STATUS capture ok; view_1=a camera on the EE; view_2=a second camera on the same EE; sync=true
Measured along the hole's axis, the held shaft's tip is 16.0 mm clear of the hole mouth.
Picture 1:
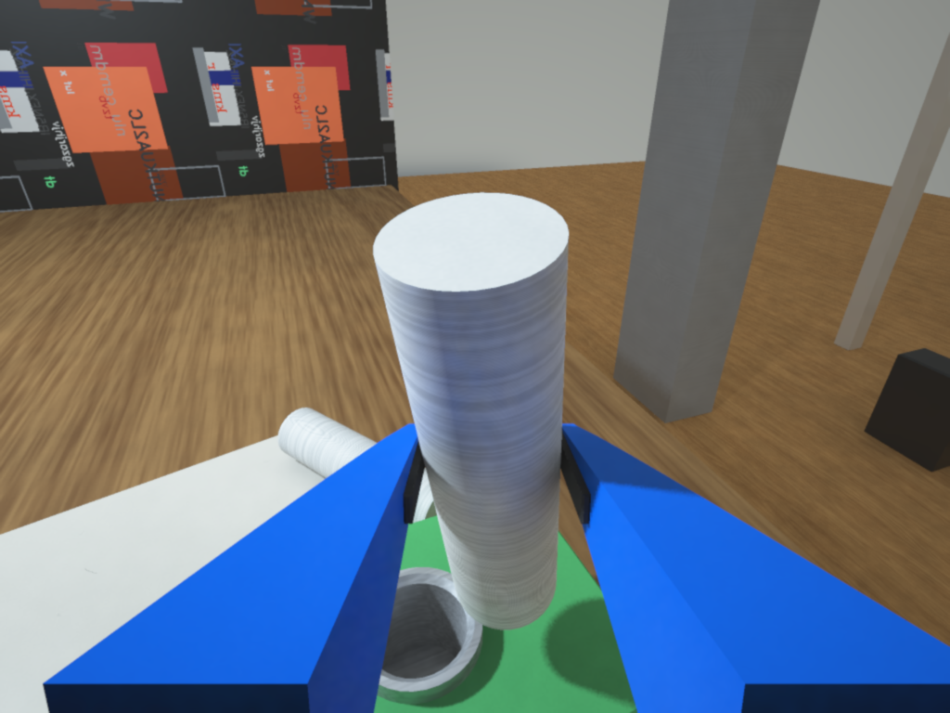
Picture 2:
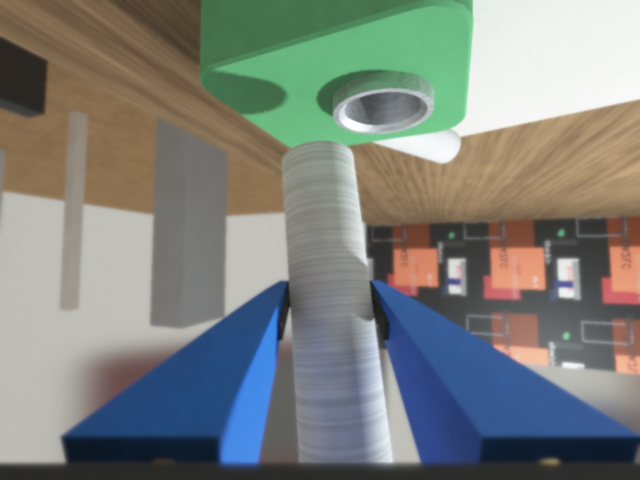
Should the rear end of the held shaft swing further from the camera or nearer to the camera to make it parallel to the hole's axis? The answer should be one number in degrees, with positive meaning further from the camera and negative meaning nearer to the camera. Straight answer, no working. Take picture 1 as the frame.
12

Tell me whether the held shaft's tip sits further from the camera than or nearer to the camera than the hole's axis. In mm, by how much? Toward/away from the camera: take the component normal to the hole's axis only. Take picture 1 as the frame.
0.1 mm further

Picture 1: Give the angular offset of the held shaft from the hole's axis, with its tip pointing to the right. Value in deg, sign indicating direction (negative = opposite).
5
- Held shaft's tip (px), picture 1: x=505, y=576
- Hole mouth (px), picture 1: x=416, y=622
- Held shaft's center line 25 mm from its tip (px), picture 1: x=499, y=520
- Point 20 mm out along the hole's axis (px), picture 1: x=411, y=569
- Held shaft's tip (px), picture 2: x=317, y=161
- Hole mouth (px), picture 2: x=382, y=114
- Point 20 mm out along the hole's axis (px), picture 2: x=382, y=171
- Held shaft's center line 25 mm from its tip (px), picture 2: x=323, y=229
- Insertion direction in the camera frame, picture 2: [0.00, -1.00, 0.06]
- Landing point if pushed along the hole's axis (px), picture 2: x=317, y=116
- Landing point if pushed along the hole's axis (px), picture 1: x=503, y=618
